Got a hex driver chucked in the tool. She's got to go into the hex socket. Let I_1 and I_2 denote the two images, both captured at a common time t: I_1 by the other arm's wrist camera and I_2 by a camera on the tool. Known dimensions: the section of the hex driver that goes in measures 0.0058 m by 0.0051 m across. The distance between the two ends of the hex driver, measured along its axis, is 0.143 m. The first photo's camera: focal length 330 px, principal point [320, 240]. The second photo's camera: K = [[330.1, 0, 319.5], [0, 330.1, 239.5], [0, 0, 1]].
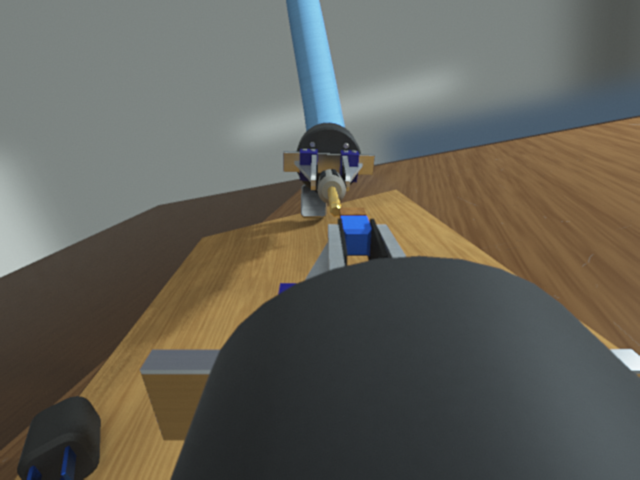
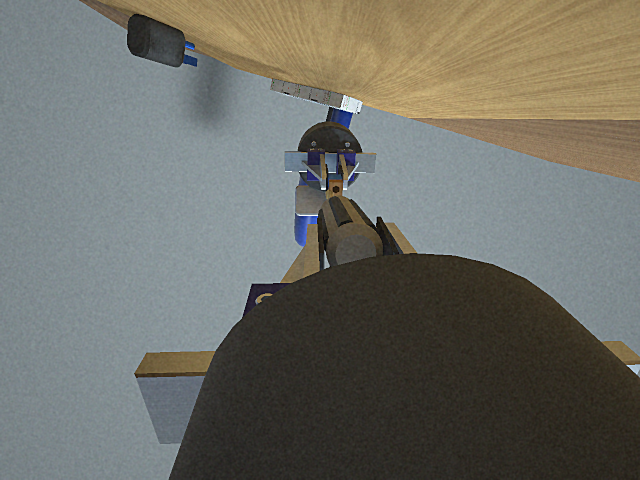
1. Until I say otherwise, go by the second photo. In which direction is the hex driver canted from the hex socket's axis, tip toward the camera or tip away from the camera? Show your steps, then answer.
If it were straight, the hex driver would be seen about 19° from end-on
It's seen about 9° from end-on
Its back end leans 19 - 9 = 10° toward the camera, so its tip points away from the camera
Final answer: Away
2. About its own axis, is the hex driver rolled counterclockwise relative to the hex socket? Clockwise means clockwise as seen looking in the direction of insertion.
Yes
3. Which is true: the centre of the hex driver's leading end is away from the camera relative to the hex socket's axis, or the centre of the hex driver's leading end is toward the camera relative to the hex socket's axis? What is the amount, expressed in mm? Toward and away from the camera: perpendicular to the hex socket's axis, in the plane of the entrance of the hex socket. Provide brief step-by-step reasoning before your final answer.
Tip at [328, 193], hex socket at [336, 189]
Gap along the axis ≈ 11.8 mm
Pushed straight in, it lands at [328, 188]
Its miss has a component of 2.5 px toward the camera
Scale that way ≈ 1.23 px/mm
Offset = 2.5 / 1.23 = 2.0 mm
Final answer: 2.0 mm toward
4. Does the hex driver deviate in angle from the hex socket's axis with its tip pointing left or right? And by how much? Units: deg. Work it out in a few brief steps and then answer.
Tip at [328, 193]
50 mm back along its center line: [334, 205]
If it were straight, that would be at [332, 219]
The difference has a component of 3.9 px right
At about 1.64 px/mm, that's 3.9 / 1.64 = 2.4 mm
Its back end leans asin(2.4 / 50) = 3° that way, so its tip points left
Final answer: 3° left
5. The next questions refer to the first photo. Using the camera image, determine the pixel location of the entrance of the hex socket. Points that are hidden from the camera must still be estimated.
[351, 219]
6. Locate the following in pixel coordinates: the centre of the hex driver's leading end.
[336, 211]
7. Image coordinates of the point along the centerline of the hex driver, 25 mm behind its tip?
[334, 202]
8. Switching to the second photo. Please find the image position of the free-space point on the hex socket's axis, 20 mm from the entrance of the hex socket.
[337, 197]
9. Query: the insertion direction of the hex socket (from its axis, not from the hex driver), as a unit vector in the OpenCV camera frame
[-0.03, -0.44, 0.90]
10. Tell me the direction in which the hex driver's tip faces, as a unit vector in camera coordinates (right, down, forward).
[-0.04, -0.28, 0.96]
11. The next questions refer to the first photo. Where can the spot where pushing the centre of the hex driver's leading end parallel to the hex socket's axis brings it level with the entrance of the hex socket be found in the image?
[337, 221]
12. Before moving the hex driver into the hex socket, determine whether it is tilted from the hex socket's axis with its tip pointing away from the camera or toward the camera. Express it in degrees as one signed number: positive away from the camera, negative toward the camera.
-10
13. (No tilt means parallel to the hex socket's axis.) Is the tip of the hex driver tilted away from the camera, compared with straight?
No
